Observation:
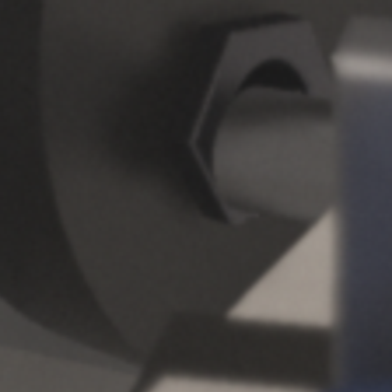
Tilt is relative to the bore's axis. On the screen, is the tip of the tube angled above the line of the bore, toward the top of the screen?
No
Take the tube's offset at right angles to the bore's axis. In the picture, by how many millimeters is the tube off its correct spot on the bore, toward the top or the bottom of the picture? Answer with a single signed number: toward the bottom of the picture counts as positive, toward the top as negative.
+5 mm
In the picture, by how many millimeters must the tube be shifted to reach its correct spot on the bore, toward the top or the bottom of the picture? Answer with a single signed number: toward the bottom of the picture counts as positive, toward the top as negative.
-5 mm
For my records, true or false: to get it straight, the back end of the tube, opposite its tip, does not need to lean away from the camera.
True
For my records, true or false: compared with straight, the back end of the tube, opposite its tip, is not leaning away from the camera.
False
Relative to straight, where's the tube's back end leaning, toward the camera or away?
It's leaning away from the camera.
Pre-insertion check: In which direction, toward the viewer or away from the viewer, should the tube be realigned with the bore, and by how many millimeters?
Away from the viewer, 7 mm
